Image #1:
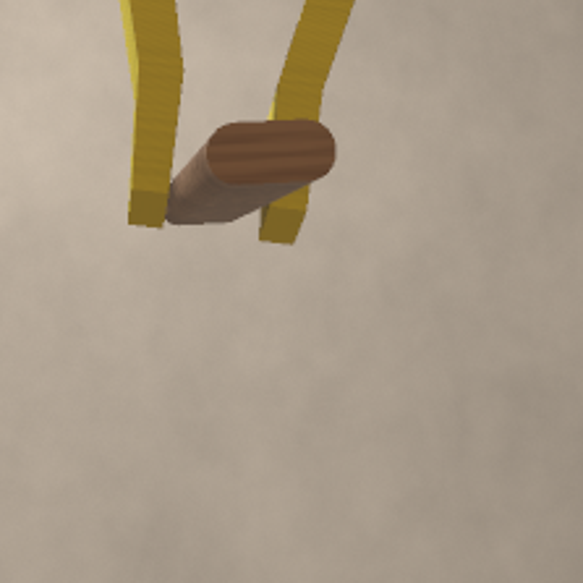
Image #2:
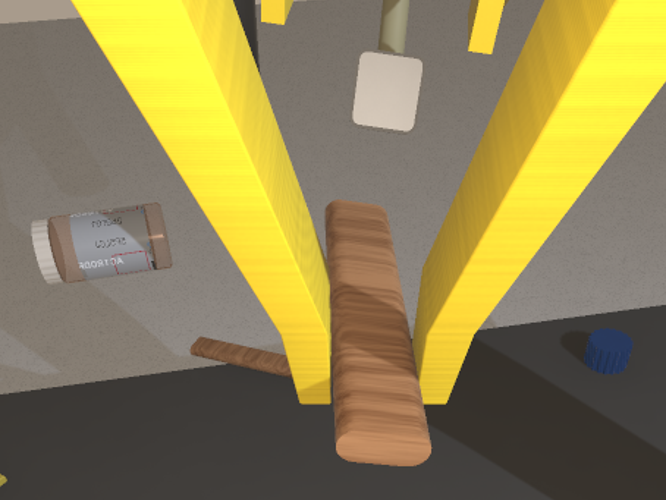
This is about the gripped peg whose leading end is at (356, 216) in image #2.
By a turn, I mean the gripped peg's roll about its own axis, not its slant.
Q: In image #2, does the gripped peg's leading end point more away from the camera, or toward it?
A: away
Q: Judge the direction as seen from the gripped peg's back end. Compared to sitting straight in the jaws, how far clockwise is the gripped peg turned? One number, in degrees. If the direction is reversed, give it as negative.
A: 10
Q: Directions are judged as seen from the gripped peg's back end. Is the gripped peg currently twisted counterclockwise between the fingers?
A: no
